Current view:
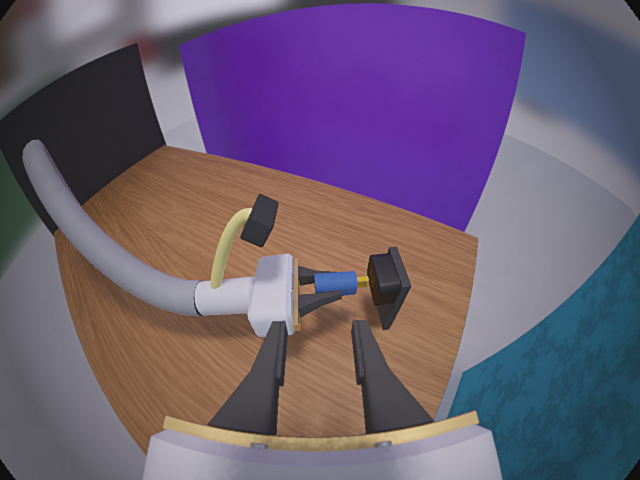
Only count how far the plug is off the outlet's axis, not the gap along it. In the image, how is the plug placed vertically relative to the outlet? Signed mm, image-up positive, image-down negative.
-4.3 mm

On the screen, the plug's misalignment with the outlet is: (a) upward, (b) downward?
(b) downward

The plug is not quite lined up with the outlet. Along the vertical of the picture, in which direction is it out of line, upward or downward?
Downward
